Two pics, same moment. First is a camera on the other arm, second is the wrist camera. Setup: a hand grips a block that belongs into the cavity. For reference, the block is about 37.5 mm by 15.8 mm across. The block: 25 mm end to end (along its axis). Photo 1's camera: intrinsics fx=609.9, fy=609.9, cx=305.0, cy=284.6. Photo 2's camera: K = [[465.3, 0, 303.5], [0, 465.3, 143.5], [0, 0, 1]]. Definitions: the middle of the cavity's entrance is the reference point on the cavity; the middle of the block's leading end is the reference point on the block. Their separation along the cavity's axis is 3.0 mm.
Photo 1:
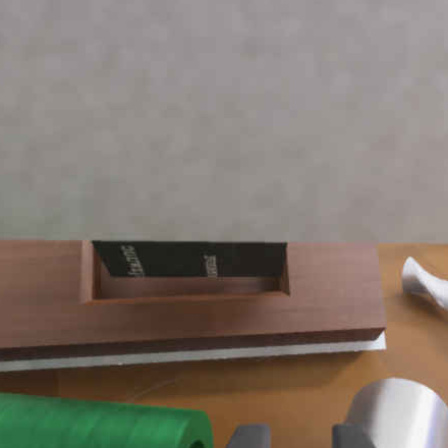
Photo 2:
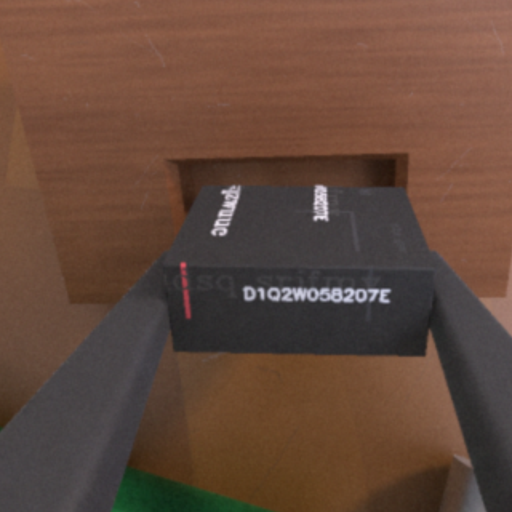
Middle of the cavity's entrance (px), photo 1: x=186, y=250
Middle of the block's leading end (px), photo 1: x=198, y=245
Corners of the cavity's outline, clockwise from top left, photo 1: x=92, y=212, x=275, y=206, x=281, y=288, x=89, y=297
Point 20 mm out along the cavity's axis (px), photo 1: x=177, y=211
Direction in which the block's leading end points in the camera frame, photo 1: [-0.10, 0.34, 0.94]
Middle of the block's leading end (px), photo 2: x=303, y=222
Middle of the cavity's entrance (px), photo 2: x=288, y=214
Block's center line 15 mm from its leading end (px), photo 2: x=300, y=269
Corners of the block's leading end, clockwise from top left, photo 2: x=203, y=184, x=404, y=186, x=397, y=258, x=209, y=255
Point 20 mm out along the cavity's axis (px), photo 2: x=281, y=276
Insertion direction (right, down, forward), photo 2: [0.02, -0.35, 0.94]
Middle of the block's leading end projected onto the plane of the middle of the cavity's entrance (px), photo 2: x=303, y=214
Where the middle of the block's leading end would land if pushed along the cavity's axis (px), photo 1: x=199, y=250

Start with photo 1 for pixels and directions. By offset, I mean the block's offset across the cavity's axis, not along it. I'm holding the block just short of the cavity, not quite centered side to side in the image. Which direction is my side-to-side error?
Rightward.

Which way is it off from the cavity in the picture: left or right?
Right

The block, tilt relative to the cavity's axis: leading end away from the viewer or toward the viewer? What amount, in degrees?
0 degrees

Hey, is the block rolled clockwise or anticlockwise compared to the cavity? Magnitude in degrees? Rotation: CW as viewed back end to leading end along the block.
2 degrees clockwise
